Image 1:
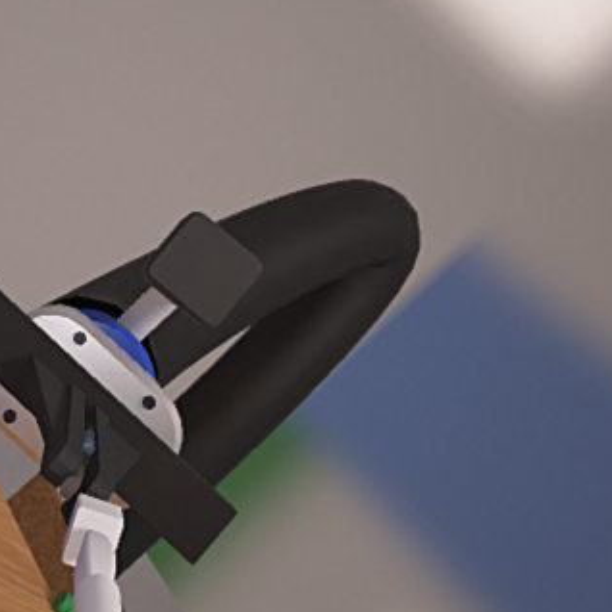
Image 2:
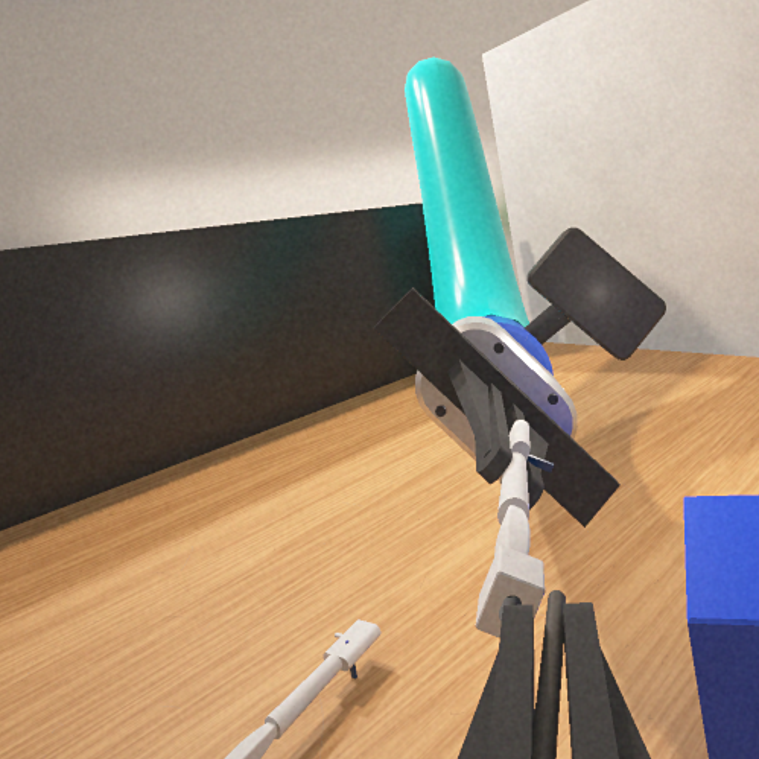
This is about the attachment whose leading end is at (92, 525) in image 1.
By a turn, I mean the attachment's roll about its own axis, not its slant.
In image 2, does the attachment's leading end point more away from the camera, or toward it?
Toward
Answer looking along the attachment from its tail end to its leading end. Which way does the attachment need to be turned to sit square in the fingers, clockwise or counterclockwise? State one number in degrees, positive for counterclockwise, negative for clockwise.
21
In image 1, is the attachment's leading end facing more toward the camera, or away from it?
Away
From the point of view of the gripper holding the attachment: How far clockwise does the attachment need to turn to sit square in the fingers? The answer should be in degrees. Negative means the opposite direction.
-21
